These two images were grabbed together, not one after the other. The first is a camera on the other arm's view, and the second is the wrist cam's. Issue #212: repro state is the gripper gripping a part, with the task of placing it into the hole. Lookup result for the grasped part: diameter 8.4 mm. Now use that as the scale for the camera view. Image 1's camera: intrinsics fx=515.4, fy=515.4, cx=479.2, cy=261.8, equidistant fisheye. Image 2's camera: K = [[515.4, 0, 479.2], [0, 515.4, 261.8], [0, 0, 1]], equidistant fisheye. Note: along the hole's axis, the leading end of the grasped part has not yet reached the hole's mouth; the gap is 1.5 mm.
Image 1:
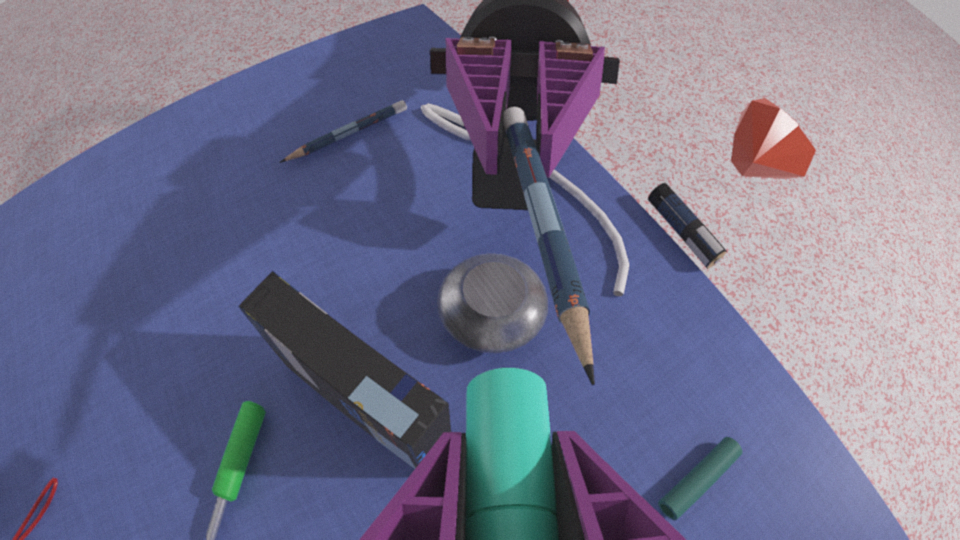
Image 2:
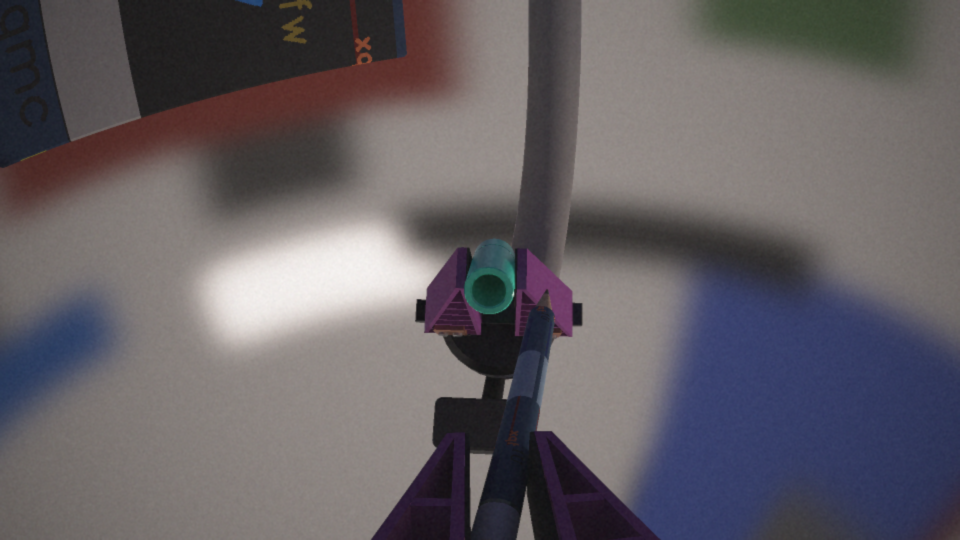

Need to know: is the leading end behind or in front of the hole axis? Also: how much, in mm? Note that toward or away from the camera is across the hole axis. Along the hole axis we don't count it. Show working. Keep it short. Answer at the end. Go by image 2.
Image 2: leading end at (547, 290), hole at (488, 291)
Image 1: leading end at (593, 384), hole at (506, 389)
Let g be the gap along the axis, d the offset away from image 2's camera, and s the offset to the right in image 2
s ≈ 20.4 mm
In image 2 it looks -3.7 mm out along the axis: 0.35 g + 0.93 d - 0.15 s = -3.7
In image 1 it looks -0.1 mm out along the axis: 0.85 g + 0.53 d - 0.04 s = -0.1
Solving: g = 1.7 mm, d = -1.3 mm
So: In front, 1.3 mm
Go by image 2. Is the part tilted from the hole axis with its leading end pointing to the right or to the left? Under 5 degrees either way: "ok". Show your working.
Leading end at (547, 290)
50 mm back along its center line: (530, 372)
If it were straight, that would be at (556, 356)
The difference has a component of 24.7 px to the left
At about 3.84 px/mm, that's 24.7 / 3.84 = 6.4 mm
Its tail end leans asin(6.4 / 50) = 7° that way, so its leading end points to the right
So: Right
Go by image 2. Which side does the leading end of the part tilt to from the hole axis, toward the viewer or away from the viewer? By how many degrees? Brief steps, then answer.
If it were straight, the part would be seen about 20° from end-on
It's seen about 26° from end-on
Its tail end leans 26 - 20 = 6° away from the viewer, so its leading end points toward the viewer
So: Toward, 6 degrees
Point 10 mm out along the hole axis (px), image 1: (504, 353)
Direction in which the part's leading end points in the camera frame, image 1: [0.13, 0.76, -0.64]
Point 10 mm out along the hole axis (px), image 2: (487, 301)
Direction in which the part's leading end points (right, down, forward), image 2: [0.20, -0.39, 0.90]
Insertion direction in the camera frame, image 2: [0.08, -0.29, 0.95]
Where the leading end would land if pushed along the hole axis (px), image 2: (546, 288)
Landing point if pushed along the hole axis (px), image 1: (594, 389)
